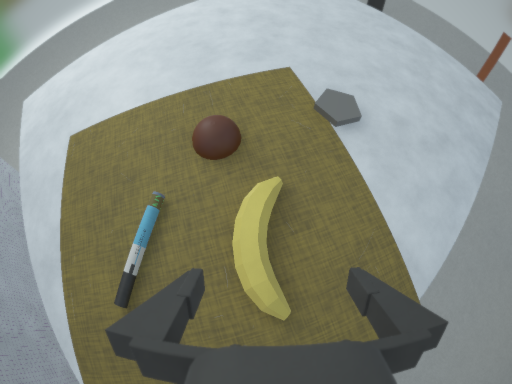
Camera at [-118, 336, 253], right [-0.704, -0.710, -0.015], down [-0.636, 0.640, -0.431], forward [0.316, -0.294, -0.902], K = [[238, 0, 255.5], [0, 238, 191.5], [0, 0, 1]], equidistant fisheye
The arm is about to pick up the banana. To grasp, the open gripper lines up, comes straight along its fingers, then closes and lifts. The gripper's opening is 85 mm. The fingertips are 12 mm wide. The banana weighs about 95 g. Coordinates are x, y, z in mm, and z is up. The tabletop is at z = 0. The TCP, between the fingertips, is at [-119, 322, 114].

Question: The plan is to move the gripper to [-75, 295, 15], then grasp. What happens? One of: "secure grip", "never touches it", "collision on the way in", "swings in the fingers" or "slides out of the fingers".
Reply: secure grip

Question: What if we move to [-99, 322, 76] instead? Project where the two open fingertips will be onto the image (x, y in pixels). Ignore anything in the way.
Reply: [198, 264] and [311, 265]

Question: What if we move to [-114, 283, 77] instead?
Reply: [249, 244] and [356, 242]
